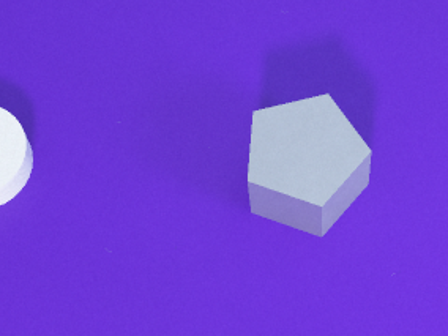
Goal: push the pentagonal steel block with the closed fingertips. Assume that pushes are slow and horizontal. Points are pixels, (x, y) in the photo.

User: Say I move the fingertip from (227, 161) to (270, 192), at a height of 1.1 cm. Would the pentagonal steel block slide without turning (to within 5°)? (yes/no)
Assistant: no
